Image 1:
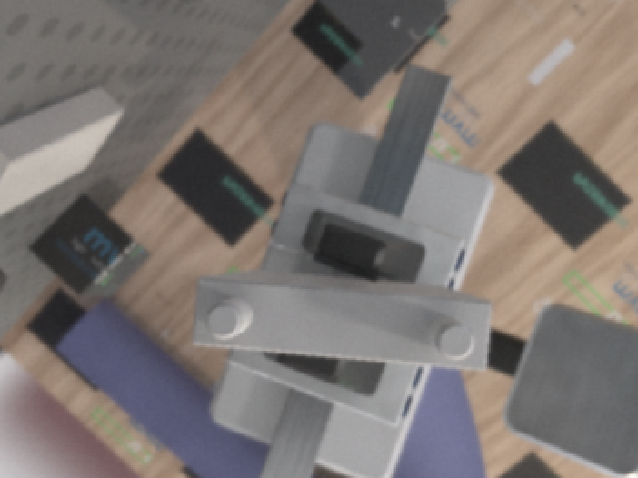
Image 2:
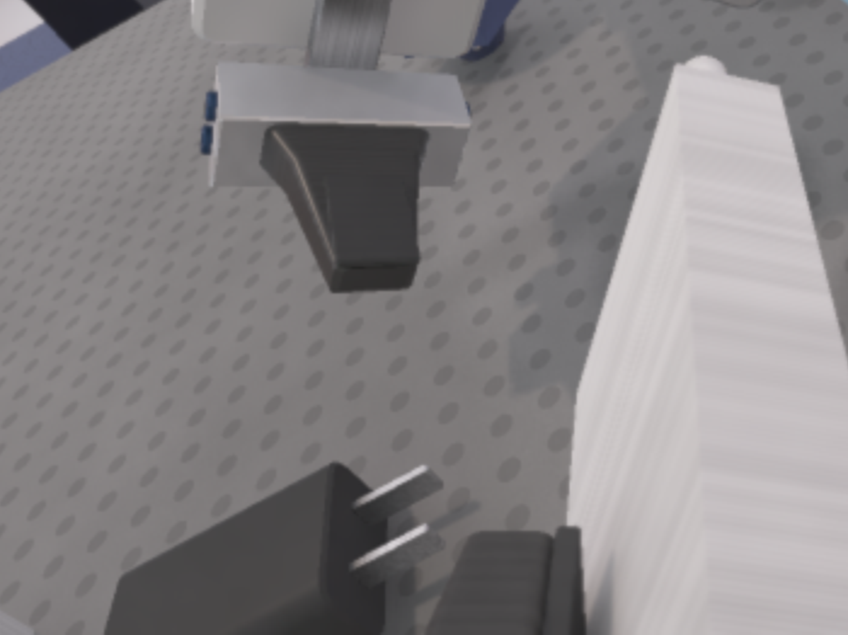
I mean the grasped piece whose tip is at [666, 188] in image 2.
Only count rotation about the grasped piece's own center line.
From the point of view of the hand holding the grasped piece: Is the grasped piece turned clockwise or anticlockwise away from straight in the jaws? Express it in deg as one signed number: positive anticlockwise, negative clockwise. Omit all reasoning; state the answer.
-15
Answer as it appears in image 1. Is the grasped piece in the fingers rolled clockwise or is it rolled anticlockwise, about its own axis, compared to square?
Anticlockwise
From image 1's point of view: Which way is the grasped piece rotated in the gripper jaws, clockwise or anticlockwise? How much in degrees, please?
15 degrees anticlockwise
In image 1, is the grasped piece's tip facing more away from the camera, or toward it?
Toward
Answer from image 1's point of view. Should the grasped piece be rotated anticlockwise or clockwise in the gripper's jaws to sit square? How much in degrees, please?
15 degrees clockwise
